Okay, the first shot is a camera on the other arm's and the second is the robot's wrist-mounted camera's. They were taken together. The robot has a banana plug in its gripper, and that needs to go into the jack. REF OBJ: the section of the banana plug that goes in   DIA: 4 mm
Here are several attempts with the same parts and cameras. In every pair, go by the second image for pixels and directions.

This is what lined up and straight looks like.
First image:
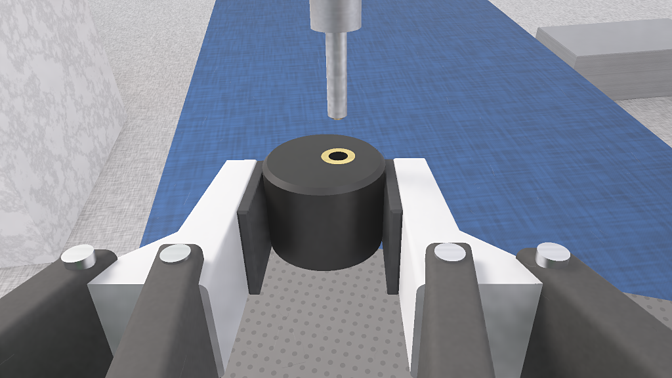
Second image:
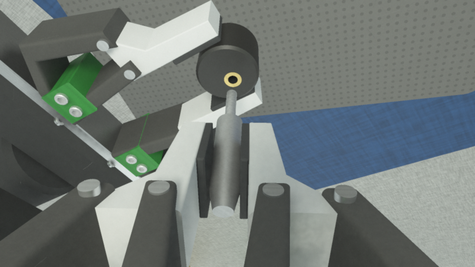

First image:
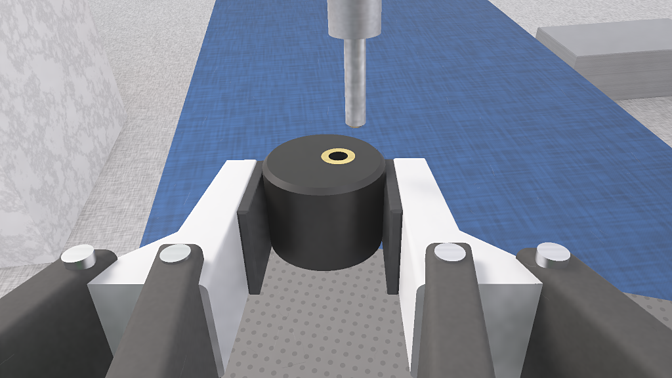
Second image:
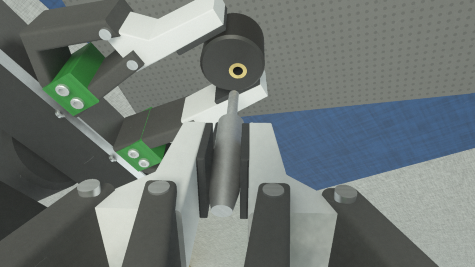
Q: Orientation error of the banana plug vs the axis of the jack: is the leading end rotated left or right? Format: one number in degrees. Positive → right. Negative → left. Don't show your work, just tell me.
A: 1
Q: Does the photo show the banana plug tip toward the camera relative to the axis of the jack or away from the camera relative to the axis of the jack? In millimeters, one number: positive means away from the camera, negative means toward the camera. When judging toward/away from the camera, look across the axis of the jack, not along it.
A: 5.0
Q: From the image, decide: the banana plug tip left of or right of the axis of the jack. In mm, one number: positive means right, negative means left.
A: -0.8
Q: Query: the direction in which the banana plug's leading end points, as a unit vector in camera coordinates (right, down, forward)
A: [0.06, -0.69, 0.72]

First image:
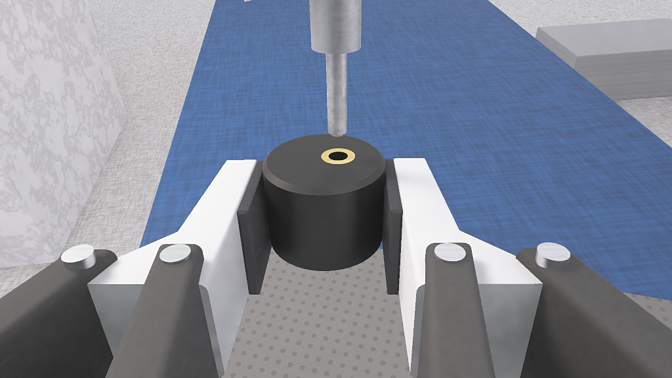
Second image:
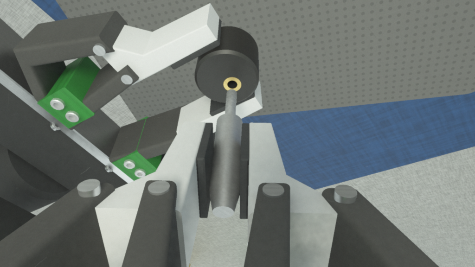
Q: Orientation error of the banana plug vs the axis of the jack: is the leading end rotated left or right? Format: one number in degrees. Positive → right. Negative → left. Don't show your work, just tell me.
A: 0
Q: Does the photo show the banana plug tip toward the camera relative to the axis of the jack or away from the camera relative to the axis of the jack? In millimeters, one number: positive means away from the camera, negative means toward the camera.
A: -0.1
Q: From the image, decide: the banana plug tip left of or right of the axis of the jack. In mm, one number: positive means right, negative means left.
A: 0.0
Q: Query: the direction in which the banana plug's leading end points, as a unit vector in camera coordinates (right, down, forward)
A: [0.03, -0.70, 0.71]
